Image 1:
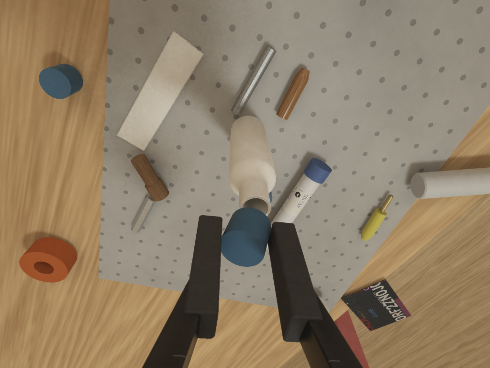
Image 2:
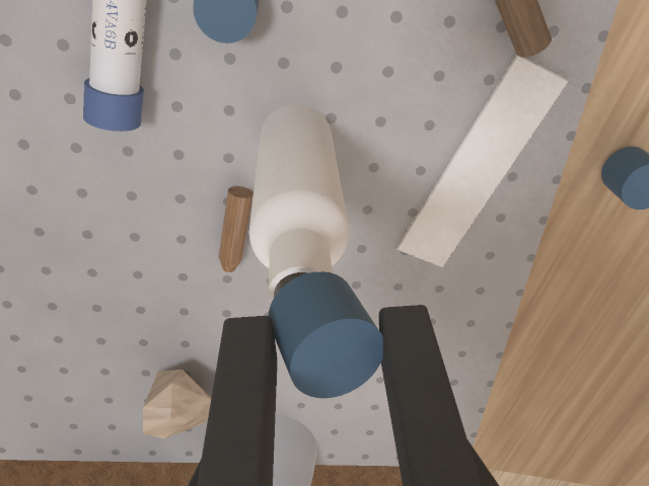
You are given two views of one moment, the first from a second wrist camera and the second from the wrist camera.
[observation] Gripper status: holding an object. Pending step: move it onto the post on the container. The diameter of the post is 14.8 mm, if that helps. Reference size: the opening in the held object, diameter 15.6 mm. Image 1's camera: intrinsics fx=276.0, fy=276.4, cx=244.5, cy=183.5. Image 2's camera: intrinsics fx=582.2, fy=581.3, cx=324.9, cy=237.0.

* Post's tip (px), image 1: (255, 208)
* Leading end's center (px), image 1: (250, 224)
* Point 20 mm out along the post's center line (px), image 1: (258, 239)
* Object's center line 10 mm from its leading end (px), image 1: (245, 239)
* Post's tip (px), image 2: (301, 295)
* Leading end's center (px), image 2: (311, 308)
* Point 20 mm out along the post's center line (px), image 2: (303, 357)
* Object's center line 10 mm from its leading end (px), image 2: (327, 338)
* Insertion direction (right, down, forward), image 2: [-0.06, -0.51, 0.86]
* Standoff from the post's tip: 8 mm
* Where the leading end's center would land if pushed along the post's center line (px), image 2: (310, 285)
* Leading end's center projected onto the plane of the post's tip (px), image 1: (249, 212)
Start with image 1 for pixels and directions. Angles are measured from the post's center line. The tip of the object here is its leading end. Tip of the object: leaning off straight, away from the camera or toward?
Away
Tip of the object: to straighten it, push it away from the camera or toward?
Toward
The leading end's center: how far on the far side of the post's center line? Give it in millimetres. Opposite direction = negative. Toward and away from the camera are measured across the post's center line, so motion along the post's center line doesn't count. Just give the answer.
2
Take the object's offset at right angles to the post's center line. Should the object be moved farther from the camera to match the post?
No
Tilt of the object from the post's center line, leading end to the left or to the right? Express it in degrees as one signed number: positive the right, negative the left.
15.1
